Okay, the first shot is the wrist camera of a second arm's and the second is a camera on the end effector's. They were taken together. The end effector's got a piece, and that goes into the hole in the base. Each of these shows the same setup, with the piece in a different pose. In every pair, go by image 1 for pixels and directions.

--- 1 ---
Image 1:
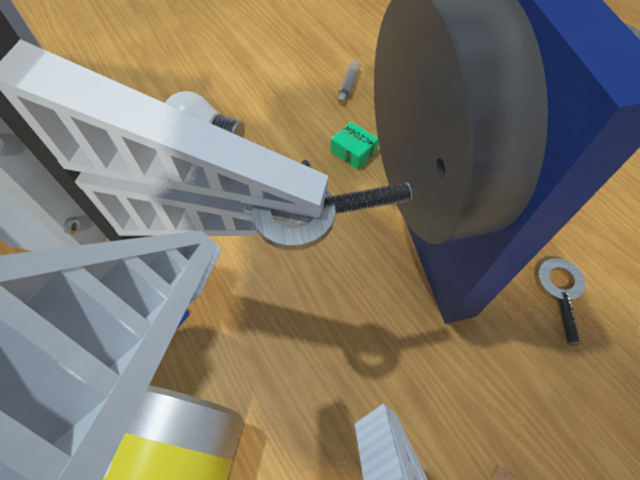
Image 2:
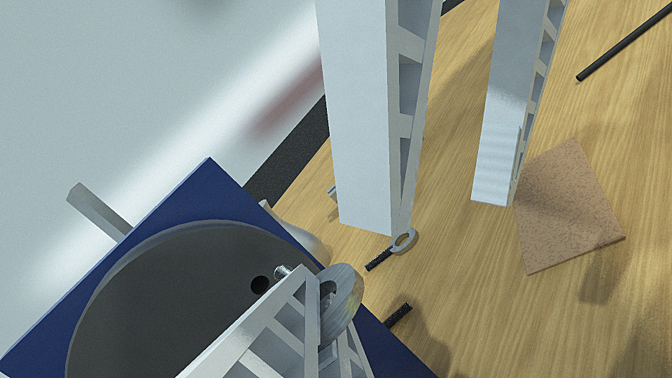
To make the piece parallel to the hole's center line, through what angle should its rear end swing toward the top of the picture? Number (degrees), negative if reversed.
-0.9

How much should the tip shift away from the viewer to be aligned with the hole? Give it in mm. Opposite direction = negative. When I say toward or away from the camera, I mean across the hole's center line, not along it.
4.5

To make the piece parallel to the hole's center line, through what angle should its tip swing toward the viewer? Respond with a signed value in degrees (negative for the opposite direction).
-0.6

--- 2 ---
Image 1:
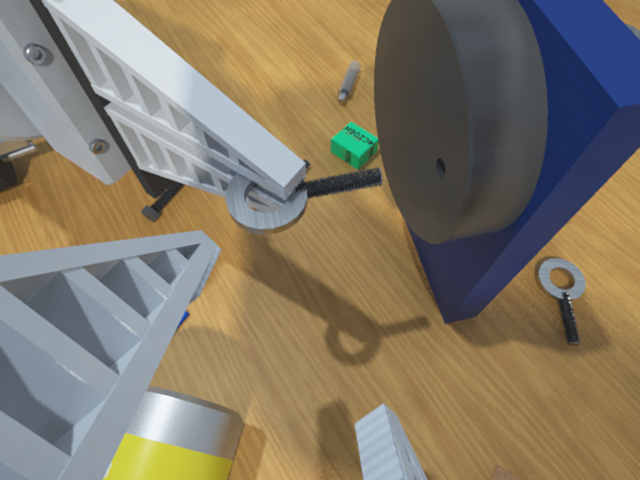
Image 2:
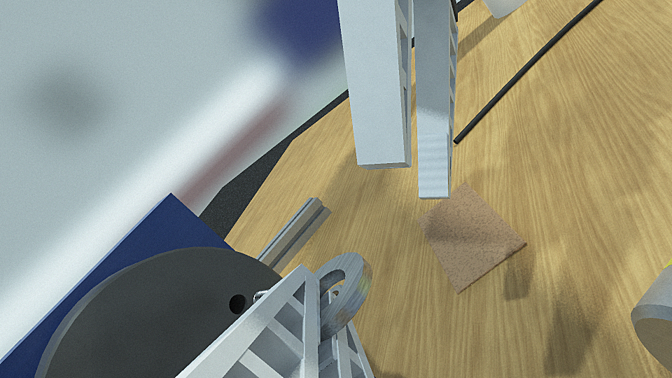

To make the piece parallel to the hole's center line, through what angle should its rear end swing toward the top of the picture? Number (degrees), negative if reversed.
0.0

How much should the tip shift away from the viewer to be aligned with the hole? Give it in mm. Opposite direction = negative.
0.9

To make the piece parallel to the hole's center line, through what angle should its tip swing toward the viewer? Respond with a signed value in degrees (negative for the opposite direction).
0.0
